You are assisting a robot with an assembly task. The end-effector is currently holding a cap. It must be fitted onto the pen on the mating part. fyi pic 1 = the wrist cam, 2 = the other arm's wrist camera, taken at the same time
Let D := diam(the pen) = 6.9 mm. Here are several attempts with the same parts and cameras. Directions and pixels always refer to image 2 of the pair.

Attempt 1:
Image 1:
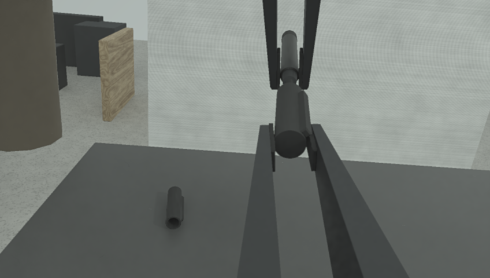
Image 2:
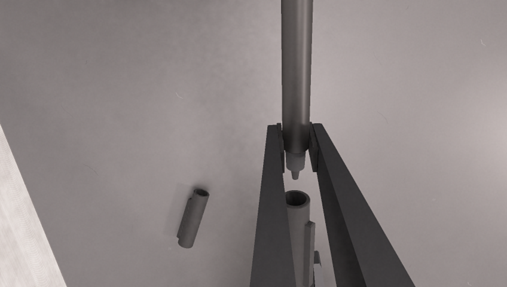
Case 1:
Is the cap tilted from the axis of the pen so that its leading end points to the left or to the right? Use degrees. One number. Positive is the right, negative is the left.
0
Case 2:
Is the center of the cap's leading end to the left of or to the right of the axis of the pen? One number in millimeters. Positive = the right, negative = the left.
0.0
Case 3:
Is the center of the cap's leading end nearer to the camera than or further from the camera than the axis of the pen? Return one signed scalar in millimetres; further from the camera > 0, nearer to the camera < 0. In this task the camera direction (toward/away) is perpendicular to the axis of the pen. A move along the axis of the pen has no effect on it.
-0.2
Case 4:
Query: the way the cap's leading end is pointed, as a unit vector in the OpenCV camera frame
[-0.04, -0.87, -0.50]

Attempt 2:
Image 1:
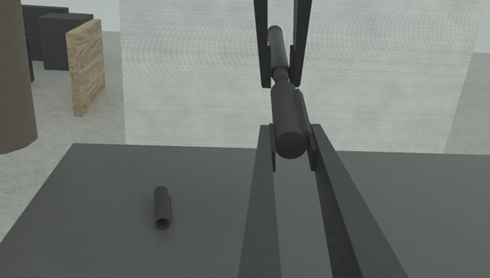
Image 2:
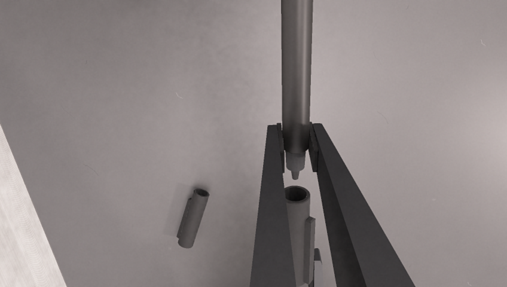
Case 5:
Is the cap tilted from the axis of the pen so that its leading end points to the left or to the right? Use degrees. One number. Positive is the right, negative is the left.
0
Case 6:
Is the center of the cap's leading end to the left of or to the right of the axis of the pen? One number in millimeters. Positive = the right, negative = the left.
0.0
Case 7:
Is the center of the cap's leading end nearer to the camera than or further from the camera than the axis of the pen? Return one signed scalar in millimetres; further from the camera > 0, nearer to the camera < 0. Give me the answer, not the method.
0.0
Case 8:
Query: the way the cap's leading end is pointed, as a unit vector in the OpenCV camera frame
[-0.04, -0.87, -0.50]

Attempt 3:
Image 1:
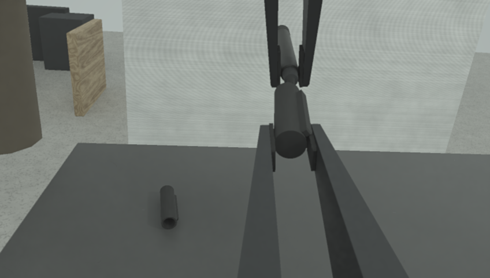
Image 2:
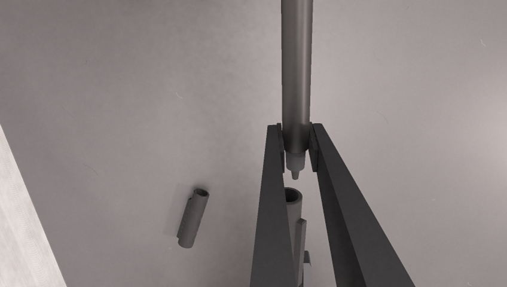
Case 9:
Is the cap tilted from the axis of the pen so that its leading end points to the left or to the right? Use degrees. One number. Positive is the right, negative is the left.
+2
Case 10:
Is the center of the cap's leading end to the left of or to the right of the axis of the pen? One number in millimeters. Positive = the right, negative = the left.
-2.7
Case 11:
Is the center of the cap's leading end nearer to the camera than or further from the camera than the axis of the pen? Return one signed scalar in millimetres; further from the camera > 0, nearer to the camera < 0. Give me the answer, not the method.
+0.4
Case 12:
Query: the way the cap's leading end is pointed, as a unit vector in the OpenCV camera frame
[0.00, -0.88, -0.47]

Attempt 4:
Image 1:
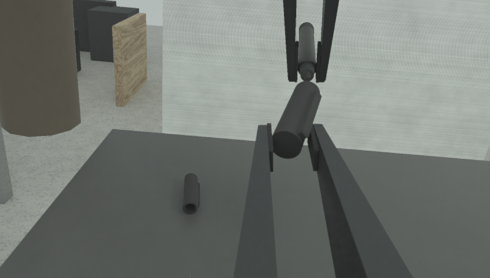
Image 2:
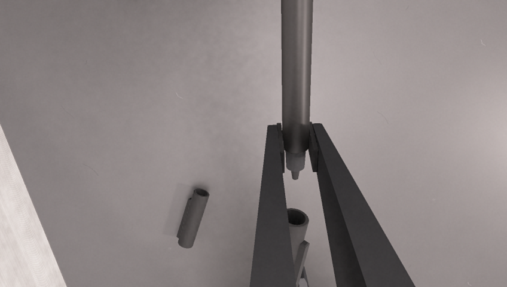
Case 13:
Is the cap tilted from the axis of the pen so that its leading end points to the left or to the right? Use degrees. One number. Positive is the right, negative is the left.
+10
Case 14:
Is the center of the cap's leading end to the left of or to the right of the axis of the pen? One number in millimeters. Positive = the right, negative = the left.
-0.1
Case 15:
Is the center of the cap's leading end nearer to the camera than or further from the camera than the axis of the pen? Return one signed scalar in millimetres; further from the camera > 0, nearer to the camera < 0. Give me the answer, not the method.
-1.3
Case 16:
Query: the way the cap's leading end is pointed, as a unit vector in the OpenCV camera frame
[0.13, -0.86, -0.50]

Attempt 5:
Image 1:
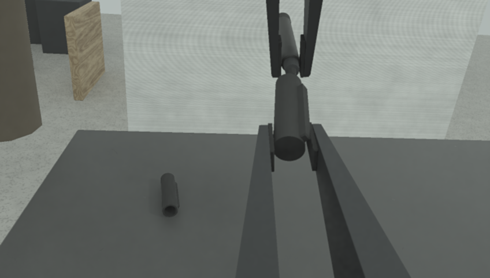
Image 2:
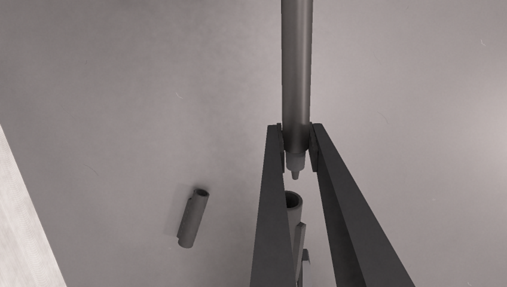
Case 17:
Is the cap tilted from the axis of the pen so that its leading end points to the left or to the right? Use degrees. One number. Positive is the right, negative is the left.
+4
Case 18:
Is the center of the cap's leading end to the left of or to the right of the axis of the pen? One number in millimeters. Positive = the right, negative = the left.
-2.6
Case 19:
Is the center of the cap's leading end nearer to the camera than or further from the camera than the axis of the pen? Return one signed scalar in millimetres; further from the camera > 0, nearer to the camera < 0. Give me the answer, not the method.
-0.6
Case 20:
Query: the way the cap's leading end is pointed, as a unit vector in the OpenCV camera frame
[0.02, -0.83, -0.56]

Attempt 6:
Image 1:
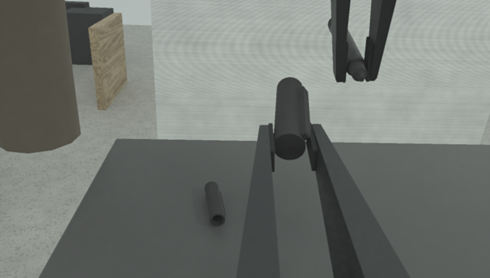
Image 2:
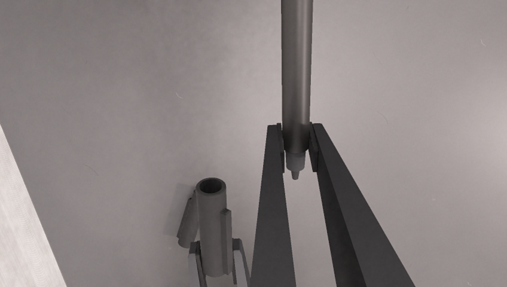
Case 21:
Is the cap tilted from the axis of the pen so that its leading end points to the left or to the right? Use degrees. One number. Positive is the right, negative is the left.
+3
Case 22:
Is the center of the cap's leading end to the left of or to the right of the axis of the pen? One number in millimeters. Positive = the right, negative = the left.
-29.7
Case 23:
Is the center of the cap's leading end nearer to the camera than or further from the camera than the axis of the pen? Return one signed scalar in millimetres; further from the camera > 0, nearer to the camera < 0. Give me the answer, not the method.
+2.3
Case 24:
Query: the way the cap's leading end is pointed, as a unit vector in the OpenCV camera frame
[0.01, -0.85, -0.53]
